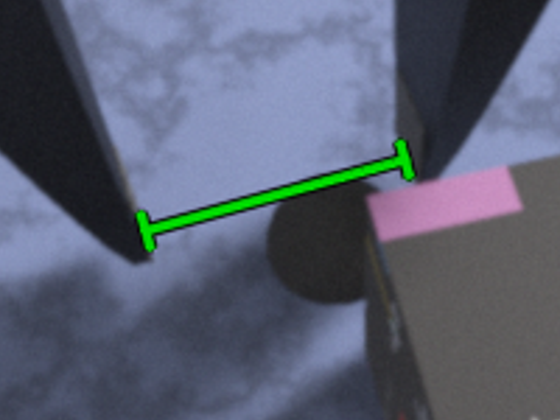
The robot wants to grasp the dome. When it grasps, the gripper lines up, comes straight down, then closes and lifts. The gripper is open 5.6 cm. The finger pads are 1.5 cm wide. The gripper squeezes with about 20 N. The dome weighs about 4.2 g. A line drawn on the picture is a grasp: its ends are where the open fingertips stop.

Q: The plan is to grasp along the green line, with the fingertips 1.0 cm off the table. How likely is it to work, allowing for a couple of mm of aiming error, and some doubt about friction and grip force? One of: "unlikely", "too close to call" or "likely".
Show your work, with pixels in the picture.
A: Open fingertips: (145, 231) and (404, 159)
Way in: clear.
The fingers overlap it by 0.5 cm from their tips.
They meet a corner or a slope.
That's too steep for friction to hold.
Answer: unlikely
